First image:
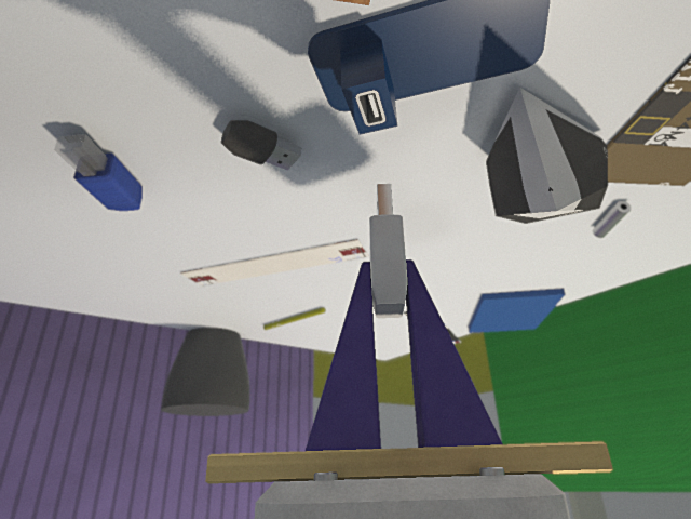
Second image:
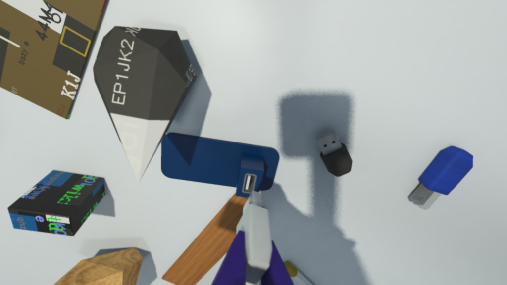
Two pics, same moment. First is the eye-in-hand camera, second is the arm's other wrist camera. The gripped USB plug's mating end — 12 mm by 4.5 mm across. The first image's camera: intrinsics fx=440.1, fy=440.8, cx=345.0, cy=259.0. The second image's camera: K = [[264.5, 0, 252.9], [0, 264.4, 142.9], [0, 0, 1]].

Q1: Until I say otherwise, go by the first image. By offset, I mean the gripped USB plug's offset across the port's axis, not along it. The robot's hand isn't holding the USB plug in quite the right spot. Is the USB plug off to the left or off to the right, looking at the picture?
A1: It's off to the right.
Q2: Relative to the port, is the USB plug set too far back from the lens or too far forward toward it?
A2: Too far back from the lens, 9.8 mm.
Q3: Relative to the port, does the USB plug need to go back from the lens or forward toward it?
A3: Forward toward the lens, 9.8 mm.
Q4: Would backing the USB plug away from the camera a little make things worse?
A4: Yes
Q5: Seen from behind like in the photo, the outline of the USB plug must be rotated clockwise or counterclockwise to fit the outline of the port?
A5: counterclockwise
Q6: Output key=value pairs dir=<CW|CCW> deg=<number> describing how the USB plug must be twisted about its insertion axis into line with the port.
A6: dir=CCW deg=13.7
